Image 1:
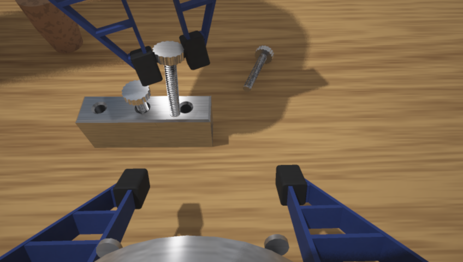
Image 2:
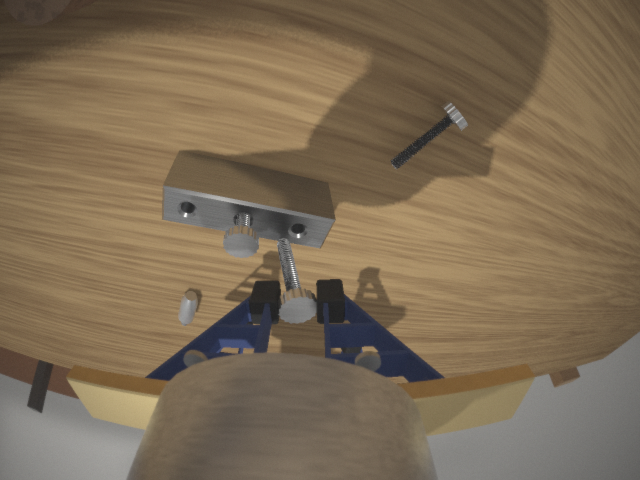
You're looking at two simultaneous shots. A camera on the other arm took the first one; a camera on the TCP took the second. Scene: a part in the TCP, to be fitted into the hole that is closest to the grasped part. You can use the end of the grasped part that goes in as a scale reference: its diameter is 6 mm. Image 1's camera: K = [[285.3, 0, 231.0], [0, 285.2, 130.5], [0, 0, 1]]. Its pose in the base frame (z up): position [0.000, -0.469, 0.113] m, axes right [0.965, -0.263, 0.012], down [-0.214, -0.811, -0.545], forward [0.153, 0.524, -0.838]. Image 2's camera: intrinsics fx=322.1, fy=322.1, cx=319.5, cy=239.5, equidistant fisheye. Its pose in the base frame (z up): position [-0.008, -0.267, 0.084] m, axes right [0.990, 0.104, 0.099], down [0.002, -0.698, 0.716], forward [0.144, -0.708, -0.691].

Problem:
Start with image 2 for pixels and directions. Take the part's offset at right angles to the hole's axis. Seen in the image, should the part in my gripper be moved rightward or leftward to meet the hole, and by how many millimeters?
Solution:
Rightward, 7 mm
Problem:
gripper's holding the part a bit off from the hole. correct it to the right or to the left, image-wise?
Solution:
to the right
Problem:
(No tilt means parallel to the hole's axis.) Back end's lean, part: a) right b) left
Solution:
a
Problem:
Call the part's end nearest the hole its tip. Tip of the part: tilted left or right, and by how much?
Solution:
Left by 7°
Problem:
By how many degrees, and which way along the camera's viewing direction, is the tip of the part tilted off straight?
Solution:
9° away from the camera
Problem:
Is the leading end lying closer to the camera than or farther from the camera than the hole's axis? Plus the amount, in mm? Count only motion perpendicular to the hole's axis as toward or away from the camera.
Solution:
farther, 5 mm
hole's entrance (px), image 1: (185, 107)
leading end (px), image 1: (175, 113)
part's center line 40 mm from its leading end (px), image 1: (168, 49)
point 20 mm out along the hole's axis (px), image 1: (180, 83)
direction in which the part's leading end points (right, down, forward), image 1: [-0.07, 0.69, 0.72]
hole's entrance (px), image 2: (298, 230)
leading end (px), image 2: (283, 243)
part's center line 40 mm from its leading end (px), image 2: (298, 310)
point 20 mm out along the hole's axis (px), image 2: (300, 265)
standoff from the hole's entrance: 3 mm
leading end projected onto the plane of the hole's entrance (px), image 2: (283, 238)
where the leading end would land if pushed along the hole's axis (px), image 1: (175, 116)
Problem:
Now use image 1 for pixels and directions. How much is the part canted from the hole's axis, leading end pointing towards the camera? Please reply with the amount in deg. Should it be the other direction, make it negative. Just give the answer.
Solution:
+10
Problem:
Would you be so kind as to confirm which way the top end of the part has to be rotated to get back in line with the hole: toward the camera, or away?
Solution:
Toward
